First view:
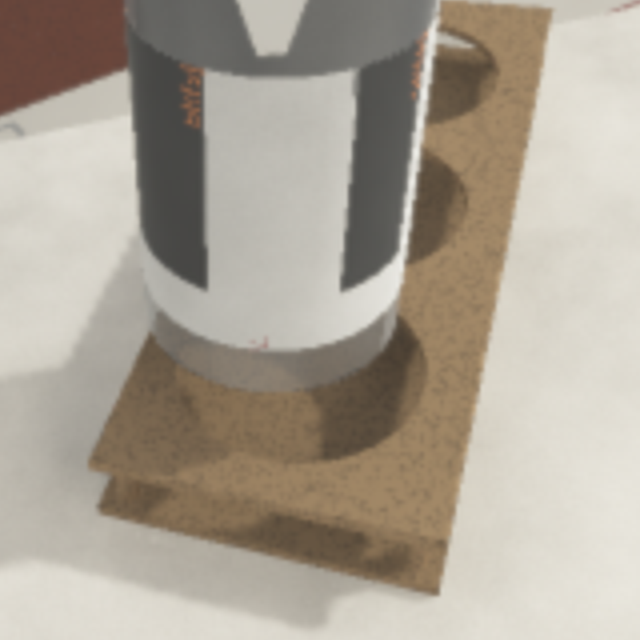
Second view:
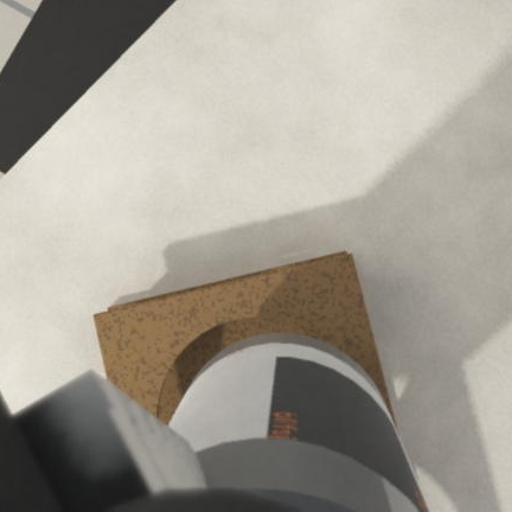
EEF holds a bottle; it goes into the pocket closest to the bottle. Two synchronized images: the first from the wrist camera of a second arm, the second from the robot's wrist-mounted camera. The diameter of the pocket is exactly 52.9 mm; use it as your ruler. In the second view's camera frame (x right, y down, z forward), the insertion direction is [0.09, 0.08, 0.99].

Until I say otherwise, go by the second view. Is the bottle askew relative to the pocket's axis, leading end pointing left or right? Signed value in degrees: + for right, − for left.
1
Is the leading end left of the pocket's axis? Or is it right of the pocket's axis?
right
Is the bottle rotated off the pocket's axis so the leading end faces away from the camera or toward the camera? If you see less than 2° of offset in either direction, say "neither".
toward
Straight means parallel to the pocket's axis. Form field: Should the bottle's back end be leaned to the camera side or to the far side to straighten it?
The back end should be leaned 3° to the camera side.
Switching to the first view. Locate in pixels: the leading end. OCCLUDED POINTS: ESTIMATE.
(269, 308)
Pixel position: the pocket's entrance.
(298, 364)
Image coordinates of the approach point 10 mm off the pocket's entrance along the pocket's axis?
(298, 331)
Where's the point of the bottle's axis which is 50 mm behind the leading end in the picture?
(276, 101)
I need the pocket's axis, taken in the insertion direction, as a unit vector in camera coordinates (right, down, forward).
[0.11, 0.70, 0.70]
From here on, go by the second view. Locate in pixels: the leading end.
(283, 438)
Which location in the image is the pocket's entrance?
(257, 420)
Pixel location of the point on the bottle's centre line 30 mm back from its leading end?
(280, 495)
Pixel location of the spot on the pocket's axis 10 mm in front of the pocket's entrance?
(255, 432)
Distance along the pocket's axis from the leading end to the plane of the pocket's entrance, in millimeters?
13.5 mm
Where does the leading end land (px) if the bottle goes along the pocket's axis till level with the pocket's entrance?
(283, 422)
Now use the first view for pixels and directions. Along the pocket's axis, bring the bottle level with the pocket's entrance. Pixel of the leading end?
(270, 352)
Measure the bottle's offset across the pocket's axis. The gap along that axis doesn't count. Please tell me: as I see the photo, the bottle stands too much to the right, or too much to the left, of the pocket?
Too much to the left
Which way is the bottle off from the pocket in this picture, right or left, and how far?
Left, 5.8 mm
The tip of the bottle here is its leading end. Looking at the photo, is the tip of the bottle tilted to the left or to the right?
To the left.
